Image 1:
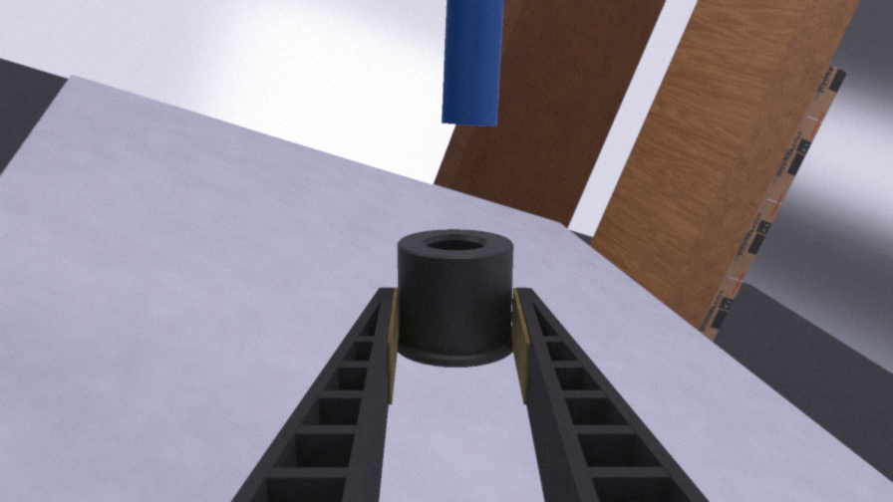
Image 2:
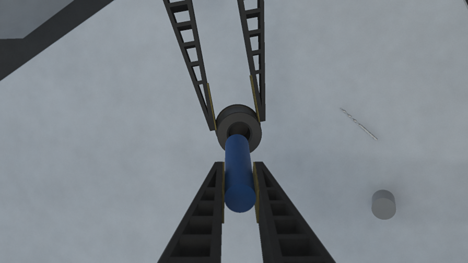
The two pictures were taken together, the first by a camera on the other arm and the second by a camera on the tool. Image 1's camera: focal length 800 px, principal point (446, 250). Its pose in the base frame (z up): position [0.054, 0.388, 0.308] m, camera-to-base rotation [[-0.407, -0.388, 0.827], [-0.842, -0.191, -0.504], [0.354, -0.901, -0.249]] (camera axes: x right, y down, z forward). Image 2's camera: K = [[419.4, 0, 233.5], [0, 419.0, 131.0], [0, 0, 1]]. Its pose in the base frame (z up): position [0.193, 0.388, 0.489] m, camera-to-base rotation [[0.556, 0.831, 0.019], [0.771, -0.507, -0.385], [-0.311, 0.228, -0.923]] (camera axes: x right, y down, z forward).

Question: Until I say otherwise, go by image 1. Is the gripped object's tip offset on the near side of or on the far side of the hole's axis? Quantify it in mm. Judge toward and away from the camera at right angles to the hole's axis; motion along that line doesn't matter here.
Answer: Far side, 0.1 mm
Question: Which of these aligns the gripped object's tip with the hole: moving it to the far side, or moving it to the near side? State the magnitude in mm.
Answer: Near side, 0.1 mm
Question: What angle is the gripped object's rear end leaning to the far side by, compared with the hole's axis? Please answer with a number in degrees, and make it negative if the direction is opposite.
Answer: 6
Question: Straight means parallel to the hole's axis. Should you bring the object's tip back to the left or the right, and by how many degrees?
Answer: The right, 2°
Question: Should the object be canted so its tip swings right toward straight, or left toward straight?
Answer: Right
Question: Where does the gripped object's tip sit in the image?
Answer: (468, 125)
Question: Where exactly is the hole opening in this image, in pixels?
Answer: (455, 242)
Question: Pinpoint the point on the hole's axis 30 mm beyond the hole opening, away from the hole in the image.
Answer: (456, 105)
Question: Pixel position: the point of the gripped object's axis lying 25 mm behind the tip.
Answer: (475, 4)
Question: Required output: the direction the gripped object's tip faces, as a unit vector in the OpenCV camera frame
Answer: [-0.05, 0.99, 0.15]
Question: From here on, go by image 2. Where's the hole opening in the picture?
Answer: (239, 134)
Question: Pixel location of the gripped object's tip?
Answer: (236, 145)
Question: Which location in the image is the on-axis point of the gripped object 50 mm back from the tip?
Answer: (239, 186)
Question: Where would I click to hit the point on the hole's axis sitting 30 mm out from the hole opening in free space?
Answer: (242, 146)
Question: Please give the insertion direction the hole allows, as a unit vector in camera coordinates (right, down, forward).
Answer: [-0.04, -0.19, 0.98]
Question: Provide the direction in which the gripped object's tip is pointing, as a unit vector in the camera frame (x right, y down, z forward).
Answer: [-0.01, -0.30, 0.95]
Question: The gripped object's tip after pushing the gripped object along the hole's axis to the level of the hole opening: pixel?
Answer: (234, 135)
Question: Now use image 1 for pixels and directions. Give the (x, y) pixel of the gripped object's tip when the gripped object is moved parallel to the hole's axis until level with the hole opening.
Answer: (467, 242)
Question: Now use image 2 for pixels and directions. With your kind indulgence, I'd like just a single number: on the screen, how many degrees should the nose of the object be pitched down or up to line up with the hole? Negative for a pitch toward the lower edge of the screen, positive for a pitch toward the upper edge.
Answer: -6°
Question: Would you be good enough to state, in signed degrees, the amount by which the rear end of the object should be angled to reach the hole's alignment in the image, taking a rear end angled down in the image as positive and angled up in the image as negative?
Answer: -6°
